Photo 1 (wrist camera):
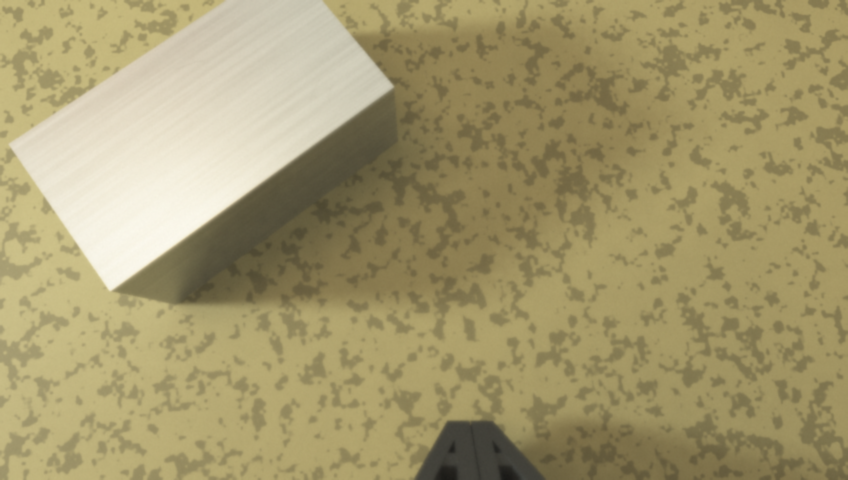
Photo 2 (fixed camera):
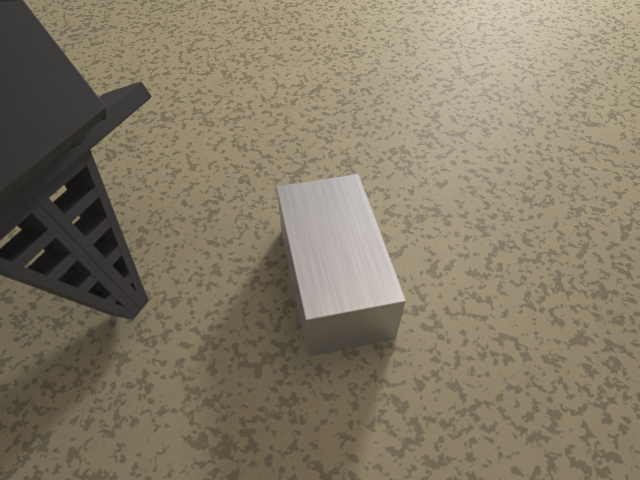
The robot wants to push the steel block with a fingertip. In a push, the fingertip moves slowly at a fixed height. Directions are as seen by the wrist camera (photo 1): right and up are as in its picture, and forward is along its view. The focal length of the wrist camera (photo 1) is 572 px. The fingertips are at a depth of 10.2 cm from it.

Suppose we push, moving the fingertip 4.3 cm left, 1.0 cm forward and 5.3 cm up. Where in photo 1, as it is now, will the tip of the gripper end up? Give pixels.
(246, 164)

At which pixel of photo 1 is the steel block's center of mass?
(228, 142)

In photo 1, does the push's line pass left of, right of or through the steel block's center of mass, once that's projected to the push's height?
Through it

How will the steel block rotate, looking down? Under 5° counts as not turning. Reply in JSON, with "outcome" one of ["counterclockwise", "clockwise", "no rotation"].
{"outcome": "no rotation"}
